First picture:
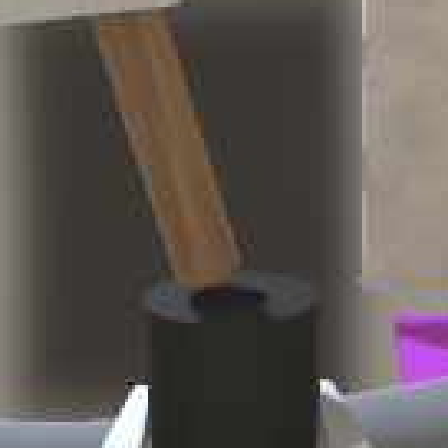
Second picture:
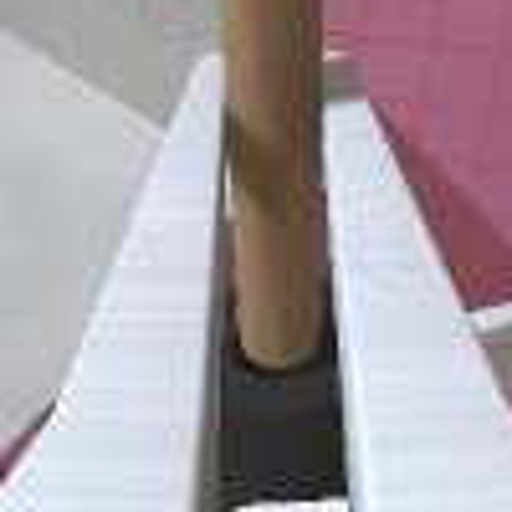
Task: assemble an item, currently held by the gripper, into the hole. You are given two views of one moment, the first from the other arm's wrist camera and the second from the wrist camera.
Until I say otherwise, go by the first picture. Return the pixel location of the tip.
[208, 270]

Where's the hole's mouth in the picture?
[230, 295]

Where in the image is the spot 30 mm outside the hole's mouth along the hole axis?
[224, 64]

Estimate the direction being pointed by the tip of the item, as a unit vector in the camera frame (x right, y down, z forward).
[0.29, 0.92, 0.25]

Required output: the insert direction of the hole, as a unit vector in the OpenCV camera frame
[0.03, 0.99, 0.15]

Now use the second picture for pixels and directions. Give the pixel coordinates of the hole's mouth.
[279, 342]

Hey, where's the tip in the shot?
[279, 335]

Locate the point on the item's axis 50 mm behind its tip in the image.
[271, 15]

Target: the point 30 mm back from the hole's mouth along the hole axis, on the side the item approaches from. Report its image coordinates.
[238, 131]

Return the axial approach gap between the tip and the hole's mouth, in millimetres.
3.7 mm

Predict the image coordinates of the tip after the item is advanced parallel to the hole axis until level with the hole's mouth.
[283, 358]

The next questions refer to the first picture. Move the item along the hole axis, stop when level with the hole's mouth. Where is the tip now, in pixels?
[209, 297]

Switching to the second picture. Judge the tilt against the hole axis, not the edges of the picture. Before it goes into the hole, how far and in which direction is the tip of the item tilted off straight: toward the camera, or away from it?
15° away from the camera

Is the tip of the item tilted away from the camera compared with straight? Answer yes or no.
yes

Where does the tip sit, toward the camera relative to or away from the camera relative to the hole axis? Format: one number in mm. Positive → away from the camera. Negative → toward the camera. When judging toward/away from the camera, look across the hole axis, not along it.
-2.8
